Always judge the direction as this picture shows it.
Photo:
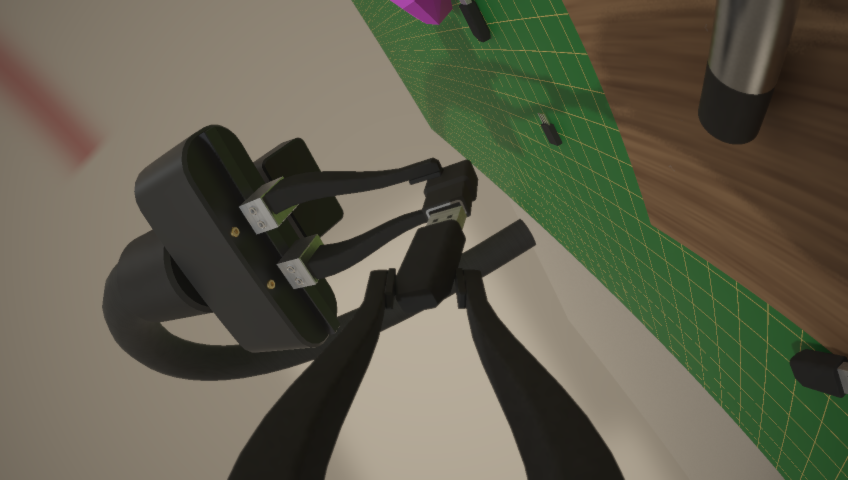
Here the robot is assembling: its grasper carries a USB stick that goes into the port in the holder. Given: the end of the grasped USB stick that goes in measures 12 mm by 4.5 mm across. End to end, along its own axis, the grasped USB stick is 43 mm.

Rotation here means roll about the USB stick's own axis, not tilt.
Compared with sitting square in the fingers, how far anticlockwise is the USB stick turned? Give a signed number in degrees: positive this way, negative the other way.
26
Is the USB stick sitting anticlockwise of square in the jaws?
yes
